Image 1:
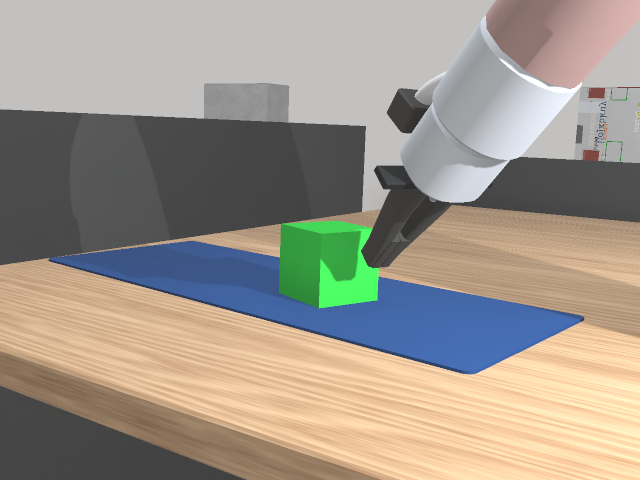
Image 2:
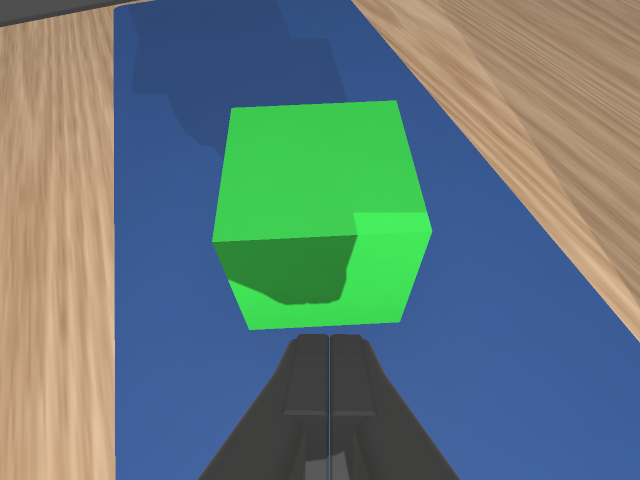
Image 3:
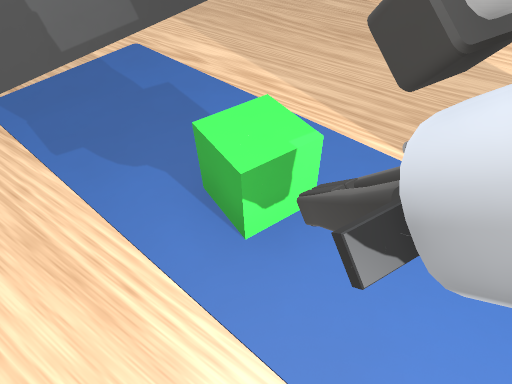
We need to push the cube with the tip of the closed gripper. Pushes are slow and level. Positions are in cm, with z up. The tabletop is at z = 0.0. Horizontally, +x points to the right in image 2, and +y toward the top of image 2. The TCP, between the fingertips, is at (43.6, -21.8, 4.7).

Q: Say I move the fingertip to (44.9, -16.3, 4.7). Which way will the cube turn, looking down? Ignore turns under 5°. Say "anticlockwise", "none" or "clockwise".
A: anticlockwise
